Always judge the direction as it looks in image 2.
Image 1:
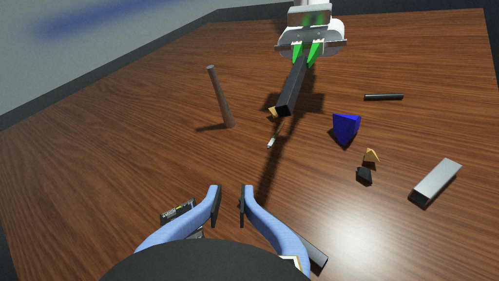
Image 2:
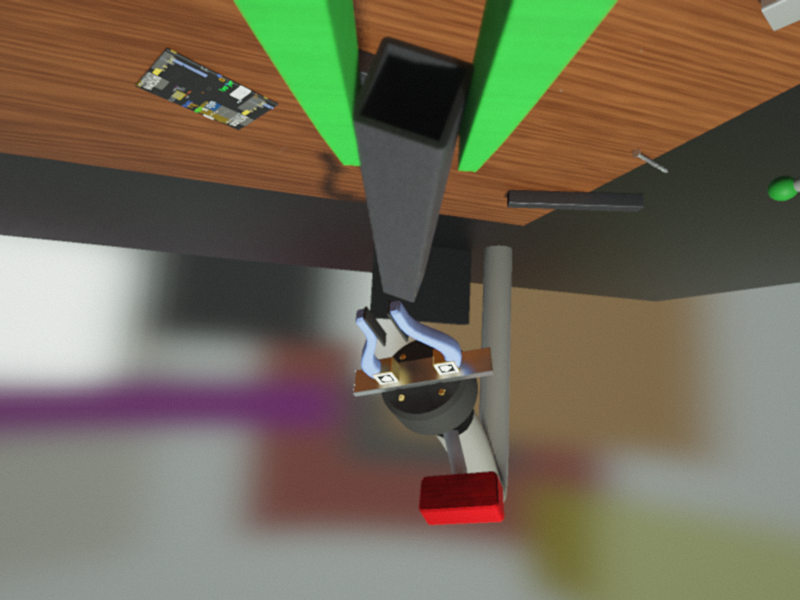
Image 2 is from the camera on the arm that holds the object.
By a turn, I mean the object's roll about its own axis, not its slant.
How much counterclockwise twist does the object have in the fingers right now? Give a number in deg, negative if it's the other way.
-17

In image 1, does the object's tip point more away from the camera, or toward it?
Toward

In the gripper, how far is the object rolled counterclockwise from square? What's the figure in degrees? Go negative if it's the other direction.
-17
